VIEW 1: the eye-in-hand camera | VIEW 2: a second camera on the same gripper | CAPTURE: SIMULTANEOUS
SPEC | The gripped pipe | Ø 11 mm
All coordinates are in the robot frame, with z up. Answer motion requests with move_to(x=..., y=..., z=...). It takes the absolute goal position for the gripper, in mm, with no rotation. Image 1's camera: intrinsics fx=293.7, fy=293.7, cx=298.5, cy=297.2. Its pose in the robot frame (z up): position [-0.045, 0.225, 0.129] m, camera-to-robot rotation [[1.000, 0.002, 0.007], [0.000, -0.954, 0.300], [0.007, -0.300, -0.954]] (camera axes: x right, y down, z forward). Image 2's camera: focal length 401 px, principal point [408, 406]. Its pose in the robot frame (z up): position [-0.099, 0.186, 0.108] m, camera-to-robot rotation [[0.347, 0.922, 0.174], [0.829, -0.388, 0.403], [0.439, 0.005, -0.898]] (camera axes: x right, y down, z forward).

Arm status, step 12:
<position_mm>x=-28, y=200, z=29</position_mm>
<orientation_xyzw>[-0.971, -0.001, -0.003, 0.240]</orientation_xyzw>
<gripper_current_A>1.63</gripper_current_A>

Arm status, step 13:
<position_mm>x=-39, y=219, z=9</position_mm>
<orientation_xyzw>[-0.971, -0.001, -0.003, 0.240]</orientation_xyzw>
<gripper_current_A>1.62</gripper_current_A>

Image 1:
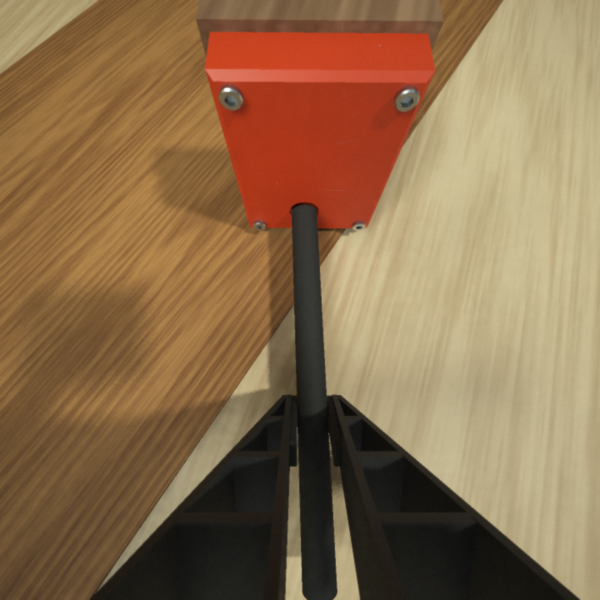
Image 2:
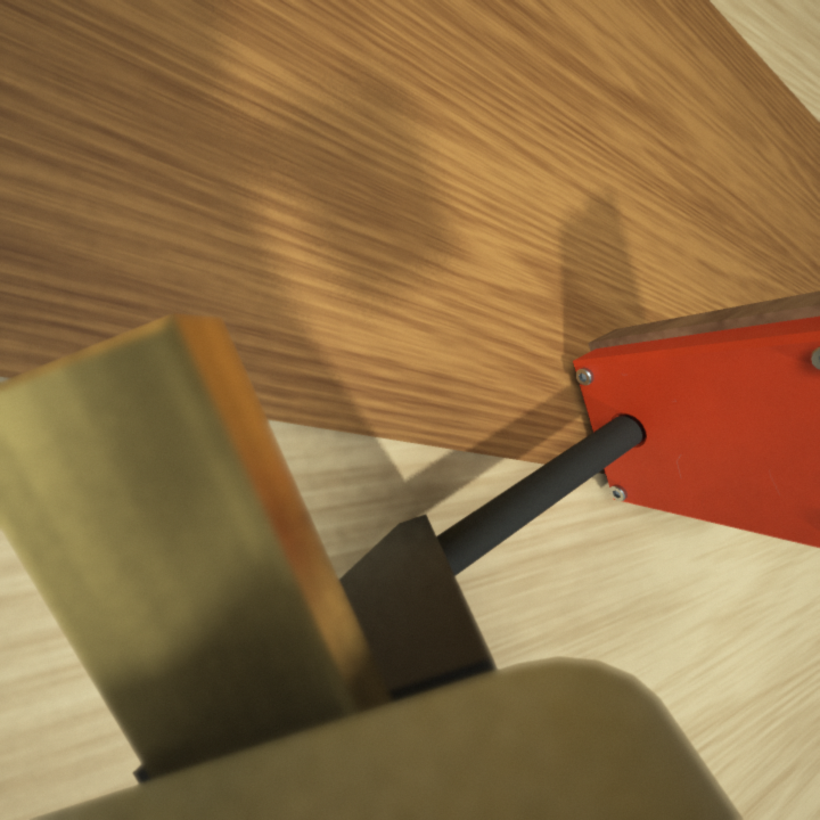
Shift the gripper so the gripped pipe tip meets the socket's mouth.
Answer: move_to(x=-39, y=219, z=9)

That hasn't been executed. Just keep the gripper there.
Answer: move_to(x=-39, y=219, z=9)
